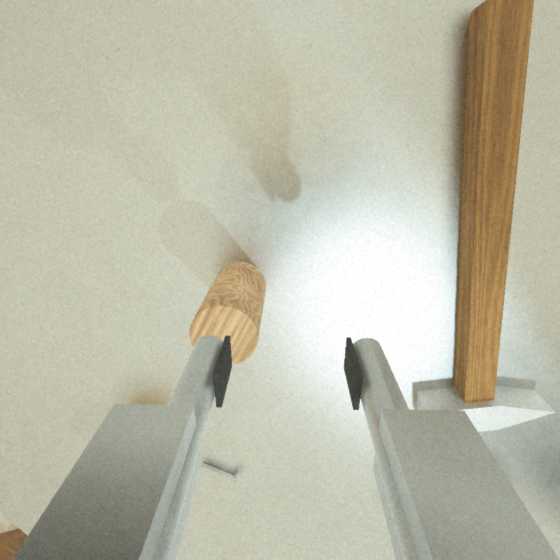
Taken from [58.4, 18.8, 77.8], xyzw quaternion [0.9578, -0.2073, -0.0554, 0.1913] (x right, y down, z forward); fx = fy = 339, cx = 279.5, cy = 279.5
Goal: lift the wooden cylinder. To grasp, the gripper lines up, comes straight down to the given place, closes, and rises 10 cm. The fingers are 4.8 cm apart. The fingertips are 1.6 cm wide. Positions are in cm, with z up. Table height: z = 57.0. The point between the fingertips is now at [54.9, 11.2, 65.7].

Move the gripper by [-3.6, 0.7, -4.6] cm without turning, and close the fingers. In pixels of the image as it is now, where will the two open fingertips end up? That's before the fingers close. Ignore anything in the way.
[181, 314] and [267, 315]

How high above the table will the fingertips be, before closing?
4.1 cm

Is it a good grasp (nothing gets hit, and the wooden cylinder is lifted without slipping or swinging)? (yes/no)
yes

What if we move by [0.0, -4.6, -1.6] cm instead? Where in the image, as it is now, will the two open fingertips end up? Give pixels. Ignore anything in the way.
[277, 400] and [371, 402]

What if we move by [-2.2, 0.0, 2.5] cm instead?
[167, 410] and [297, 413]
